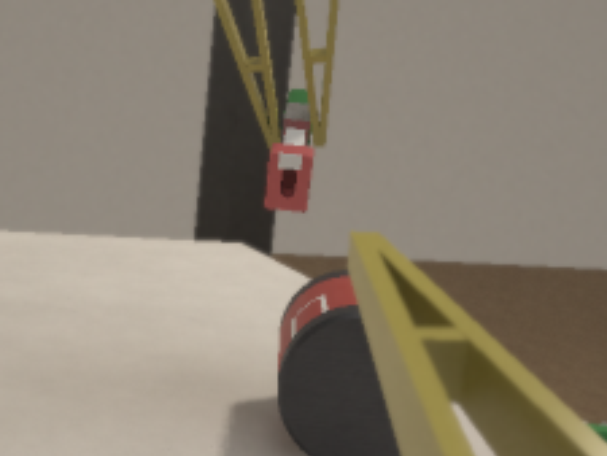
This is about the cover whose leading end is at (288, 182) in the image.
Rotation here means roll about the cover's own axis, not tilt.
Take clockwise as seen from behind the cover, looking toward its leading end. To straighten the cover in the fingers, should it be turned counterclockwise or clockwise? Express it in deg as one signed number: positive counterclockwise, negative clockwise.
-13
